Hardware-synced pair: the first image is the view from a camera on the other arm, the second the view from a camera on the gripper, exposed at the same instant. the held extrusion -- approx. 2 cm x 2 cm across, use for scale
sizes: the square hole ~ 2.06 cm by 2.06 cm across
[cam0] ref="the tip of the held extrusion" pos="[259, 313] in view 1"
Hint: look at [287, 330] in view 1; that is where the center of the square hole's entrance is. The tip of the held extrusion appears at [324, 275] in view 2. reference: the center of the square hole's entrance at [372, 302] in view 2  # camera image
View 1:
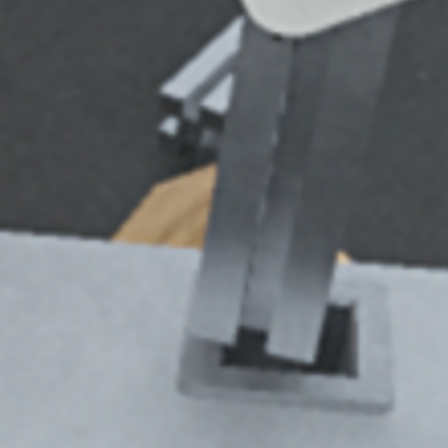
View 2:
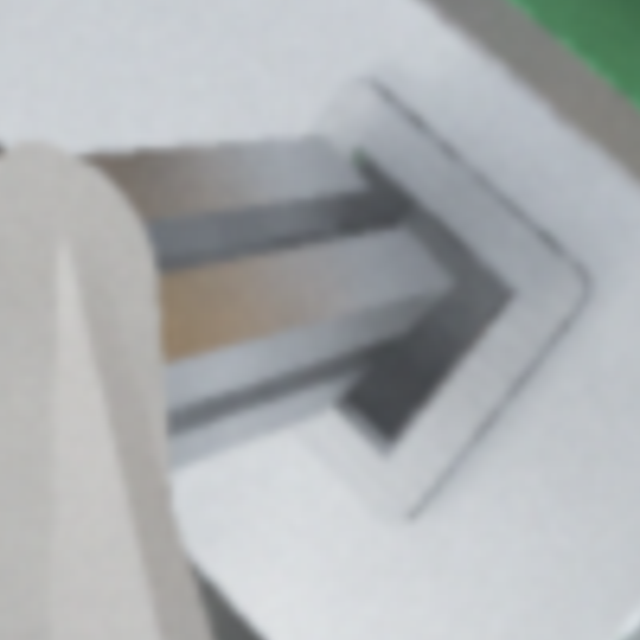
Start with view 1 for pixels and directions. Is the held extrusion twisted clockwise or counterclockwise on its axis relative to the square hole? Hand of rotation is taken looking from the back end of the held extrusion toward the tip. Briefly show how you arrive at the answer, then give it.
Across its tip, its midline runs from [199, 299] to [320, 327]
Matched to the square hole, that would run from [198, 304] to [321, 323]
So it's rolled about 7° clockwise
Answer: clockwise
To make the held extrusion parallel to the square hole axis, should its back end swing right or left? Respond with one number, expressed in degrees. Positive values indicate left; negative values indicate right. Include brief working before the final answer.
Tip at [259, 313]
30 mm back along its center line: [294, 149]
If it were straight, that would be at [278, 148]
The difference has a component of 16.3 px right
At about 6.76 px/mm, that's 16.3 / 6.76 = 2.4 mm
Its back end leans asin(2.4 / 30) = 5° that way, so its tip points left
Answer: 5
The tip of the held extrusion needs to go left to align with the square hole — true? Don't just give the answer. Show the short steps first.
Tip at [259, 313], square hole at [287, 330]
Gap along the axis ≈ 3.0 mm
Pushed straight in, it lands at [258, 328]
Its miss has a component of 29.5 px left
Scale that way ≈ 6.17 px/mm
Offset = 29.5 / 6.17 = 4.8 mm
Answer: no
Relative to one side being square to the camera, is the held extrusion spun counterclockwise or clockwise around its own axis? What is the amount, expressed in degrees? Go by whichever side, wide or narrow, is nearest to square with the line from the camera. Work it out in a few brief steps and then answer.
Across its tip, its midline runs from [199, 299] to [320, 327]
Square to the camera, that would run from [199, 301] to [320, 326]
So it's rolled about 3° clockwise
Answer: clockwise, 3°
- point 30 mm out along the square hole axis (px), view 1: [308, 167]
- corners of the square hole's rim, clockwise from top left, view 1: [228, 289], [350, 300], [351, 374], [220, 362]
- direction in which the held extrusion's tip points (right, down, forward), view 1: [-0.11, 0.77, 0.63]
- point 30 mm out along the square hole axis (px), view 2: [206, 326]
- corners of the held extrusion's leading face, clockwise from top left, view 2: [324, 134], [455, 282], [323, 414], [201, 268]
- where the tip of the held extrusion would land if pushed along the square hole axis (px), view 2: [338, 273]
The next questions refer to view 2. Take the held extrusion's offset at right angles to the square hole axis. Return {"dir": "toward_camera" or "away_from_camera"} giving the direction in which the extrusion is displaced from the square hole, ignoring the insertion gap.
{"dir": "away_from_camera"}
